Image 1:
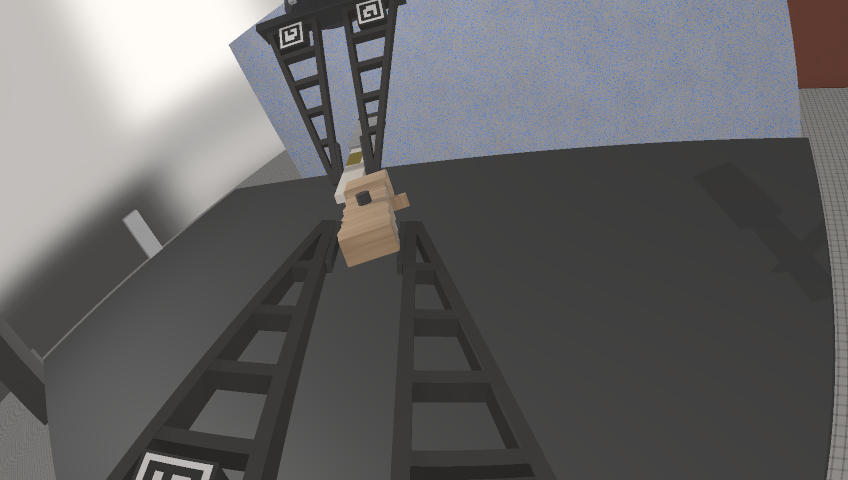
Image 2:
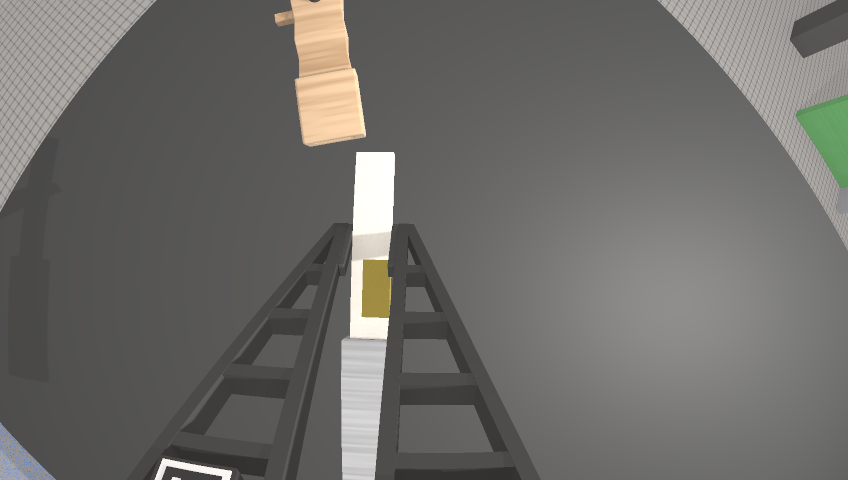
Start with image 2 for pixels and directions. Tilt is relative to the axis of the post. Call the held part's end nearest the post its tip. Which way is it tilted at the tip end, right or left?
right

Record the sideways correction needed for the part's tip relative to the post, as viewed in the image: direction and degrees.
Left, 12°

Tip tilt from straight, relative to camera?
12° away from the camera.

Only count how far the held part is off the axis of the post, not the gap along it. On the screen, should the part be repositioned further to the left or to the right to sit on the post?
It should be repositioned further to the right.

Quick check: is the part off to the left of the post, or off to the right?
It's off to the left.

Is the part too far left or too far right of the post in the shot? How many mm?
Left, 14 mm

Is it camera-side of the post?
Yes.

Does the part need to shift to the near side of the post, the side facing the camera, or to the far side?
far

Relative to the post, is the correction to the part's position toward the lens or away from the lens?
Away from the lens
